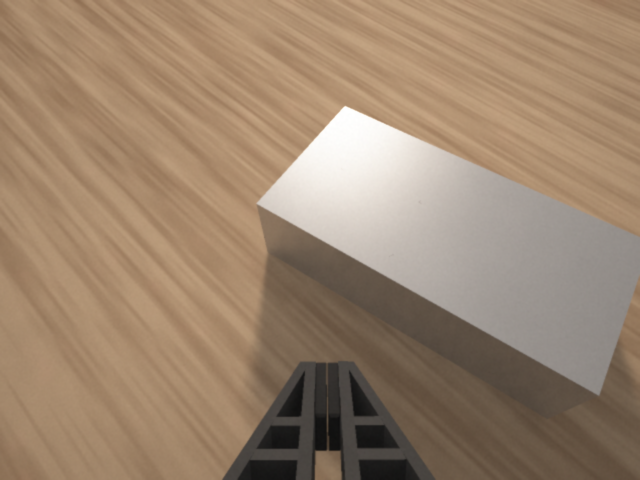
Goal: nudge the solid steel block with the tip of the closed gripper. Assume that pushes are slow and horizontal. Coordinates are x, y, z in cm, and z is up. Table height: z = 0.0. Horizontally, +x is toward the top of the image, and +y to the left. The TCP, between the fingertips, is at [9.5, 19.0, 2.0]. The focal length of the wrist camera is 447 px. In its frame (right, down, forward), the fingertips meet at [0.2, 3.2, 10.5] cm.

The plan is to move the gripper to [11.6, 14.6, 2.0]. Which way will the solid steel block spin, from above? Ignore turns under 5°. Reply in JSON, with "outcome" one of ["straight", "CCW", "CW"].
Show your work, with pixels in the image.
The push goes from [327, 378] to [495, 294].
In the image, it goes mostly right.
The center of mass is at [436, 247]. Projected to the push's height, it's at [440, 236].
The push's line passes below the center of mass.
Pushing right, below the center of mass, turns it counterclockwise.
Answer: {"outcome": "CCW"}
